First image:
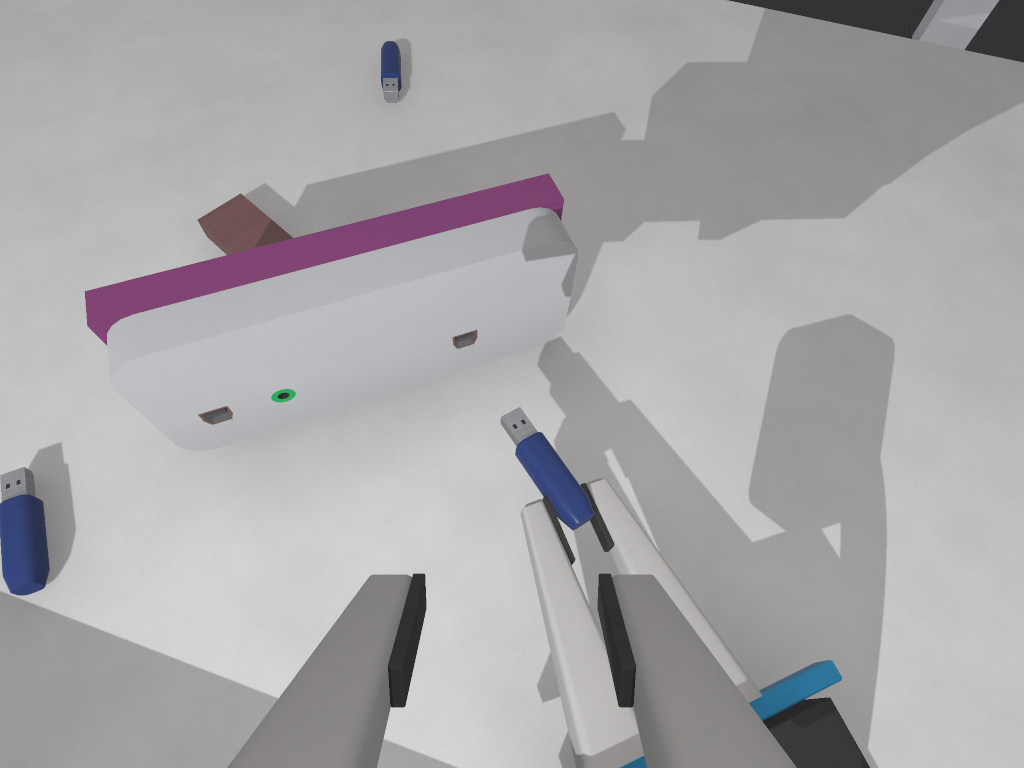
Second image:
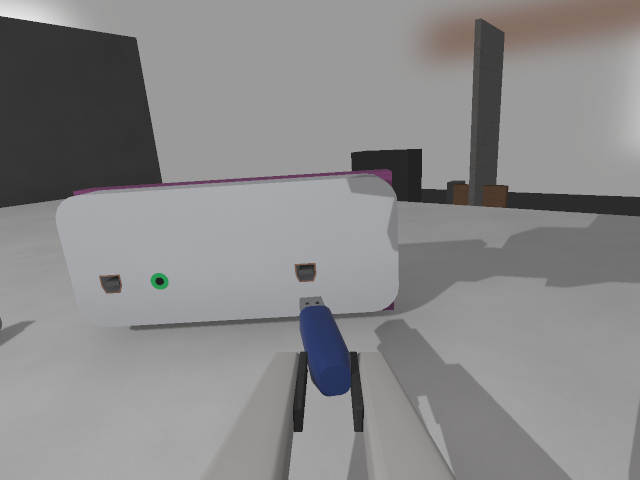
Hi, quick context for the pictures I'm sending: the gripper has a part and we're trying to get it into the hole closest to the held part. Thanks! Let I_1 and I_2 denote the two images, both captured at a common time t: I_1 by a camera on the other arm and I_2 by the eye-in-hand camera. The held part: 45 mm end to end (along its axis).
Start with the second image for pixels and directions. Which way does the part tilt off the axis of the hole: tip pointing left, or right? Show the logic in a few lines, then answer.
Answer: Tip at (310, 305)
30 mm back along its center line: (324, 349)
If it were straight, that would be at (305, 351)
The difference has a component of 19.2 px right
At about 3.43 px/mm, that's 19.2 / 3.43 = 5.6 mm
Its rear end leans asin(5.6 / 30) = 11° that way, so its tip points left
So: left
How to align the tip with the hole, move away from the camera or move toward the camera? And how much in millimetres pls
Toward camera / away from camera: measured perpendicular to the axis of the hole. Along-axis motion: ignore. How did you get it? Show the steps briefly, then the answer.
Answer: The second image: tip at (310, 305), hole at (305, 272)
The first image: tip at (509, 416), hole at (465, 339)
Let g be the gap along the axis, d the offset away from the second image's camera, and s the offset to the right in the second image
s ≈ 3.7 mm
In the second image it looks 11.8 mm out along the axis: 0.36 g + 0.93 d - 0.03 s = 11.8
In the first image it looks 31.0 mm out along the axis: 0.85 g + 0.49 d + 0.2 s = 31.0
Solving: g = 36.3 mm, d = -1.3 mm
So: away, 1.3 mm
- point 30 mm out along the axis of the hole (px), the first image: (493, 405)
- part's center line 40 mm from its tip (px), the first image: (574, 509)
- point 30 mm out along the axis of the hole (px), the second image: (301, 300)
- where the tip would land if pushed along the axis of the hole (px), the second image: (314, 271)
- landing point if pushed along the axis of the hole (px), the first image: (474, 336)
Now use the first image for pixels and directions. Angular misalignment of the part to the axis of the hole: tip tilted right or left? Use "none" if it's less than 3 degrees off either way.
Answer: left
